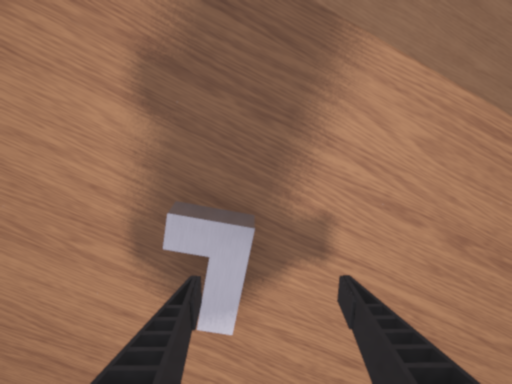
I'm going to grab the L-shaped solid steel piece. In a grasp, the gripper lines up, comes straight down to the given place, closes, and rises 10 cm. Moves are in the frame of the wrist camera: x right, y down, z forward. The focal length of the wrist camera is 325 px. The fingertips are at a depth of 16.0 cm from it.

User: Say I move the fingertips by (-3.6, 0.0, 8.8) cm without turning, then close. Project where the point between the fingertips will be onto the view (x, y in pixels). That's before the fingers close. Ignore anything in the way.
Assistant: (218, 254)

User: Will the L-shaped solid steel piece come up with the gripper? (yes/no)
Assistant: yes

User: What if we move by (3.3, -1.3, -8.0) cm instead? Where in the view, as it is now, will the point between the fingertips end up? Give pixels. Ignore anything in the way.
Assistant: (421, 334)

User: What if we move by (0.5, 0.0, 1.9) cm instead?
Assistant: (278, 278)

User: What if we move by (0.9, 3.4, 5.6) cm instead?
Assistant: (280, 314)

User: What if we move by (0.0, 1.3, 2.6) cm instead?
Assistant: (268, 296)

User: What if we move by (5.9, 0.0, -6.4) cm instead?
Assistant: (480, 352)

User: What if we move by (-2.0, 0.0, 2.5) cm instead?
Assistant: (232, 275)

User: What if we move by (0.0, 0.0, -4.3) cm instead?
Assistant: (275, 324)

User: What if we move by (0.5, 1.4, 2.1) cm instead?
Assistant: (276, 302)
